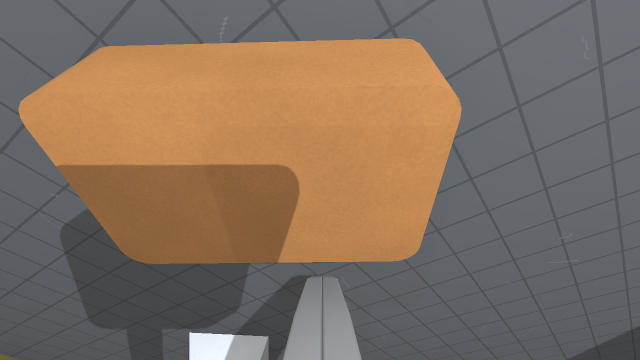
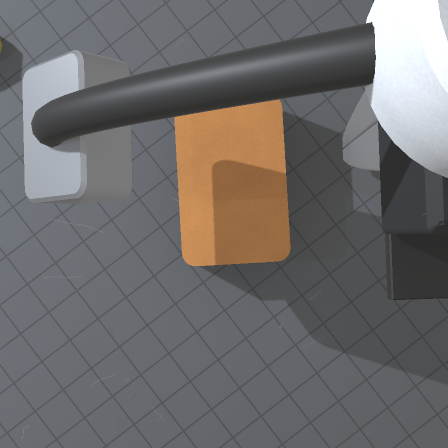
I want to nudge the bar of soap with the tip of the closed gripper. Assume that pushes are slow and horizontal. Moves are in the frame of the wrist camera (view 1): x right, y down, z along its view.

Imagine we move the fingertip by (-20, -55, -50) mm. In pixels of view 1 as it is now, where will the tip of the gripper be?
(238, 110)

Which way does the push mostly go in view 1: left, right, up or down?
up

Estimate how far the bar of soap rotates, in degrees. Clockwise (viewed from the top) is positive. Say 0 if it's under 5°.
0
